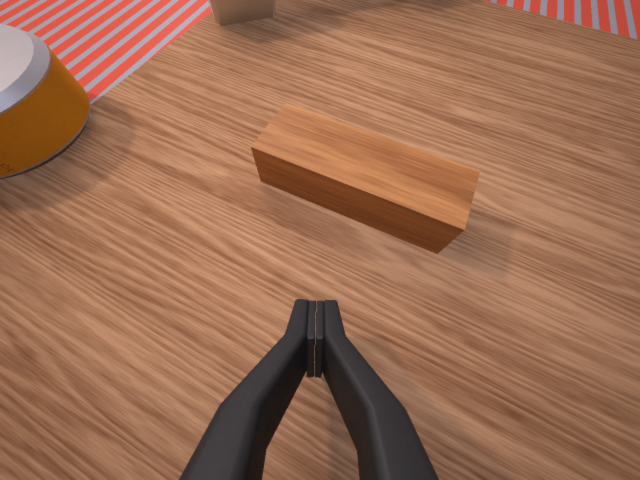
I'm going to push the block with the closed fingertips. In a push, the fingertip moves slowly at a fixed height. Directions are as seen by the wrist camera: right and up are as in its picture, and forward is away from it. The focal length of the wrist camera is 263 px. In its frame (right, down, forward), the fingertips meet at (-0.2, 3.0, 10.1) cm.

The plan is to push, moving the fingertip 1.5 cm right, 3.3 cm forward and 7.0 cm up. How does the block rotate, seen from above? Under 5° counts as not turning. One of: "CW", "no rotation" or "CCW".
CW

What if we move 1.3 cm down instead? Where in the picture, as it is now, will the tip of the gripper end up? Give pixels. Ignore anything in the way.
(315, 353)

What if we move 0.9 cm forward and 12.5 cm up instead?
(316, 13)
